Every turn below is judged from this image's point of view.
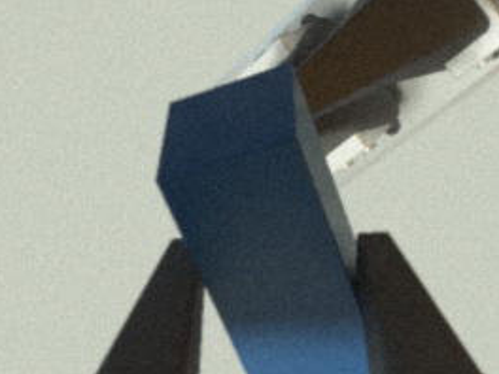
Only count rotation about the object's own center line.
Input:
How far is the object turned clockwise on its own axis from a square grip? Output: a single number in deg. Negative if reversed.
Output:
-17.3

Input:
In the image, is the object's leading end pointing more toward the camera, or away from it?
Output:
away

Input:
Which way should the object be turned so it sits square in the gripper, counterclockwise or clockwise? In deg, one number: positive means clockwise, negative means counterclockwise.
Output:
17.3
